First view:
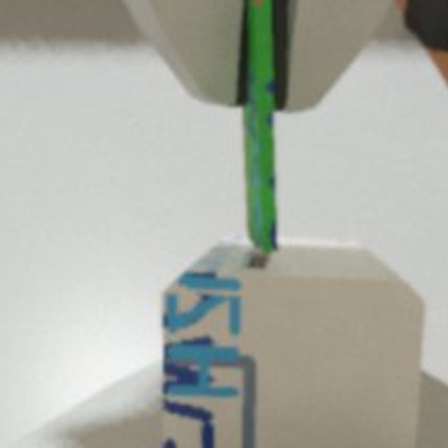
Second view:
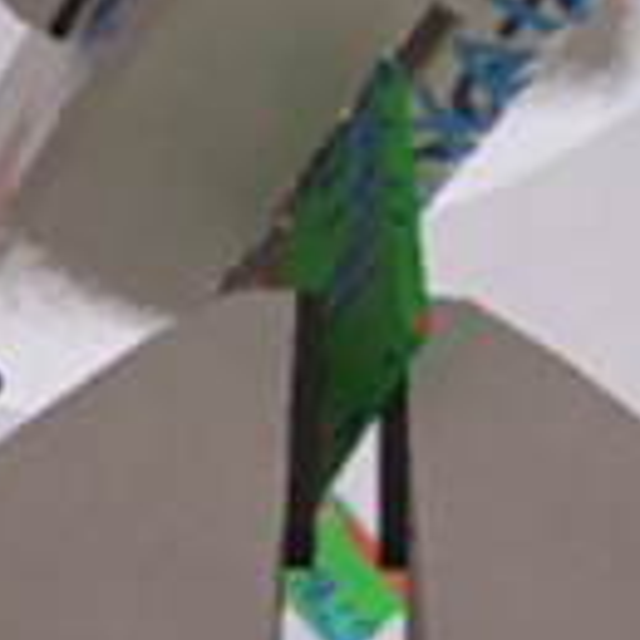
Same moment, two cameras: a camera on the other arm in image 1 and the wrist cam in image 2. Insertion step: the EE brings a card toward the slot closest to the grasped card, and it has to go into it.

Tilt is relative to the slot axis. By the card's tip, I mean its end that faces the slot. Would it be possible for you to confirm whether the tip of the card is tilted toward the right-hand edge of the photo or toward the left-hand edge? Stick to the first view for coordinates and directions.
It is tilted toward the right-hand edge.
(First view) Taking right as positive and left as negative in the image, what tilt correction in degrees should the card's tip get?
-3°
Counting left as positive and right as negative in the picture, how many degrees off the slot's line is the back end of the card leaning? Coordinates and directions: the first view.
3°
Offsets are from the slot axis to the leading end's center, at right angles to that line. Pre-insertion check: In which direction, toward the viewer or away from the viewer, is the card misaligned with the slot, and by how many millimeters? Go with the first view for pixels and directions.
Away from the viewer, 4.8 mm
